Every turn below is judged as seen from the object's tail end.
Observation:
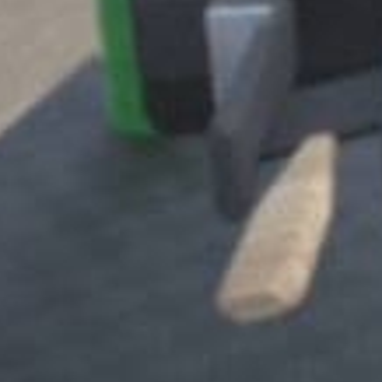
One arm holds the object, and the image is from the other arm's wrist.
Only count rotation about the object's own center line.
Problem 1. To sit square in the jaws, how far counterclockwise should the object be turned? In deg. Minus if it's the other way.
+13

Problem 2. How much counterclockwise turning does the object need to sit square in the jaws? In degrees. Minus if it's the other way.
+13
